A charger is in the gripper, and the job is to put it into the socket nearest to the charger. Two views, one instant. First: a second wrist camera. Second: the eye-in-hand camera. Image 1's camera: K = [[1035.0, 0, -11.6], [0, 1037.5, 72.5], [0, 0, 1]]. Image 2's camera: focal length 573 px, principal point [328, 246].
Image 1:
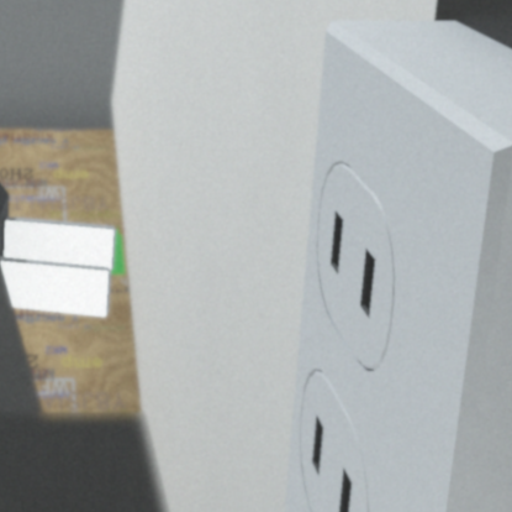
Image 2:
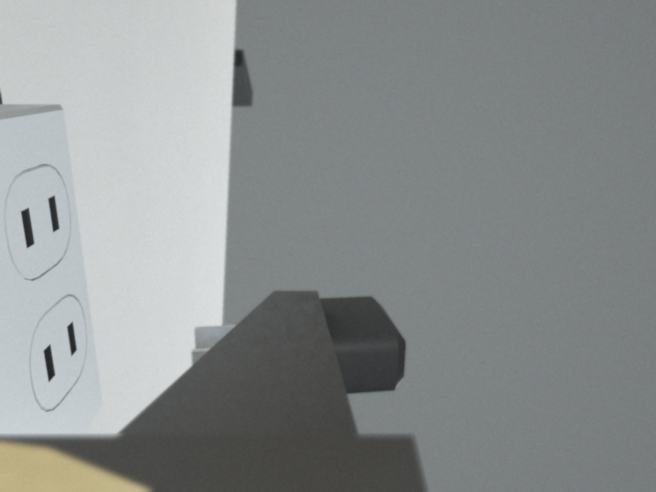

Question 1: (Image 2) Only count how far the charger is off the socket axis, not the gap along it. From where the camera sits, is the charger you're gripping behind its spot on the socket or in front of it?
In front
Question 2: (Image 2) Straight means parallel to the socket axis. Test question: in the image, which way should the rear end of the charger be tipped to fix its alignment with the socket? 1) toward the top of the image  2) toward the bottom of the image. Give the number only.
2
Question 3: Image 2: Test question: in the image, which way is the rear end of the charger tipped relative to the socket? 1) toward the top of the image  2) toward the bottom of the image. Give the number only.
1
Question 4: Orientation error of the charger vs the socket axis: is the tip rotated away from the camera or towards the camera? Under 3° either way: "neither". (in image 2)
towards
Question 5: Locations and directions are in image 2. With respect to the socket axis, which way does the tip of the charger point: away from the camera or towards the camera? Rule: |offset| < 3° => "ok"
towards
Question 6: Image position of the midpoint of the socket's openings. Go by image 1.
[351, 261]
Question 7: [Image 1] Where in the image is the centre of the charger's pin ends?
[112, 269]
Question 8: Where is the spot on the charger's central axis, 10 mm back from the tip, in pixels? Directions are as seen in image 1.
[38, 262]
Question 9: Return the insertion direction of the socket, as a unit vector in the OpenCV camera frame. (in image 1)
[1.00, 0.00, -0.01]
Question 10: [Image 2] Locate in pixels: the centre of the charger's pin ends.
[193, 350]
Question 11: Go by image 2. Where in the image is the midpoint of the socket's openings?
[61, 350]
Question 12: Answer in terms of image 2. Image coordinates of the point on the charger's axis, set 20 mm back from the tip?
[275, 346]
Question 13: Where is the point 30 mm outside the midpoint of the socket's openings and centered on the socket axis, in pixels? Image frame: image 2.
[183, 349]
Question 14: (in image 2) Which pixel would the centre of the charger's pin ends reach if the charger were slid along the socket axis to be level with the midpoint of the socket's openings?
[58, 351]
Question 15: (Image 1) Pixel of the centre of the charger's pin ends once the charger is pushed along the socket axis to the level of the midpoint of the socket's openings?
[354, 270]
